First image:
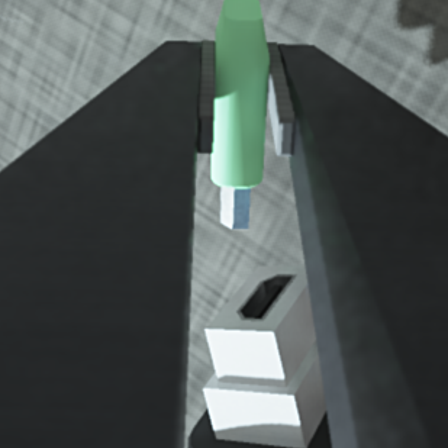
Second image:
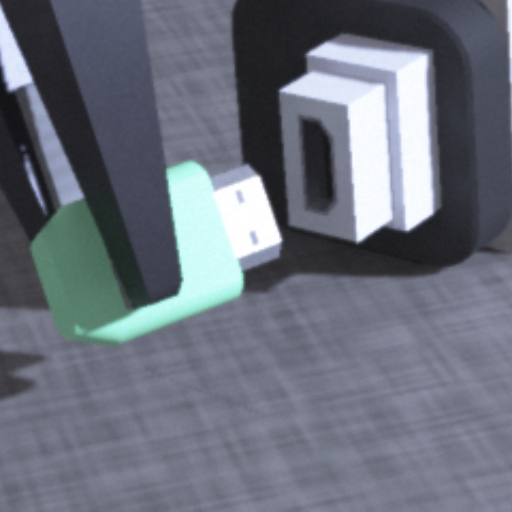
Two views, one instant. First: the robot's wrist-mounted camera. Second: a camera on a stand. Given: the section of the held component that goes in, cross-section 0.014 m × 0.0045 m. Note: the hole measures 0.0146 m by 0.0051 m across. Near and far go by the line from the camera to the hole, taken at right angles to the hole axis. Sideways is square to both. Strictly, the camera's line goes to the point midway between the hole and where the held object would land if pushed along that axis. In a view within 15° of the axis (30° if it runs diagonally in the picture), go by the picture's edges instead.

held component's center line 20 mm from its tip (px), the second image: [148, 253]
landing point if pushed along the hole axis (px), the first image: [254, 296]
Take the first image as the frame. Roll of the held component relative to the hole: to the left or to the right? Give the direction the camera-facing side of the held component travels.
right
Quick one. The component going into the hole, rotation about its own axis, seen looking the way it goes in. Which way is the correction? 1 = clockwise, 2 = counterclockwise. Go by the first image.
1
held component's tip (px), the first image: [233, 209]
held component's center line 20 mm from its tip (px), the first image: [238, 100]
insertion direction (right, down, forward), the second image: [0.59, -0.31, 0.74]
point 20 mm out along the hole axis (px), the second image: [237, 216]
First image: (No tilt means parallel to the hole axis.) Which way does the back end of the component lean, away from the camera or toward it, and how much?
Toward the camera, 9 degrees.
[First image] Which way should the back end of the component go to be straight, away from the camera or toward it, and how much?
Away from the camera, 9 degrees.
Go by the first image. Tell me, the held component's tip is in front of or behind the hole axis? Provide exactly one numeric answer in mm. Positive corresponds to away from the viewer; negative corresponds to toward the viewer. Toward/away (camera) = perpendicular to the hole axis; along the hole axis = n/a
1.0
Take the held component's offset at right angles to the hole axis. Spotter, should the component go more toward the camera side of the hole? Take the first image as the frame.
Yes
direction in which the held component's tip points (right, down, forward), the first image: [-0.03, 0.94, 0.33]
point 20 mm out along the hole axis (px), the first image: [239, 190]
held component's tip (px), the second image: [263, 210]
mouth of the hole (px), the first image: [264, 296]
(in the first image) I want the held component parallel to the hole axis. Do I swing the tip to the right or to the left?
right
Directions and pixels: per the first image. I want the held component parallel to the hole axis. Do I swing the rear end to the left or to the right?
left
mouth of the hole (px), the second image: [318, 166]
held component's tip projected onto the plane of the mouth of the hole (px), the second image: [329, 168]
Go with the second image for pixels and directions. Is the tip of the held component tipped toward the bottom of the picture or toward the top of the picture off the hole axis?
down
